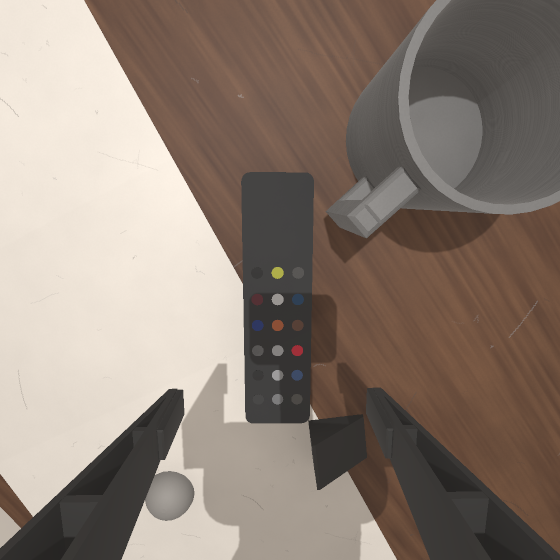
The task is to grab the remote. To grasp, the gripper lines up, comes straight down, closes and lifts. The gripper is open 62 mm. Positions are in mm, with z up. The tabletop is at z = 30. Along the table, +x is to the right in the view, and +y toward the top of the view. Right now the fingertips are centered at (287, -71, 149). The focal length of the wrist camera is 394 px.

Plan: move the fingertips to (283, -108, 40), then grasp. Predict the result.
It's held firmly, and lifts cleanly.

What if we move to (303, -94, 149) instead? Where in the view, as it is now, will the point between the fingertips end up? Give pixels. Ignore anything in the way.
(319, 461)

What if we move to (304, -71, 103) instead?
(312, 350)
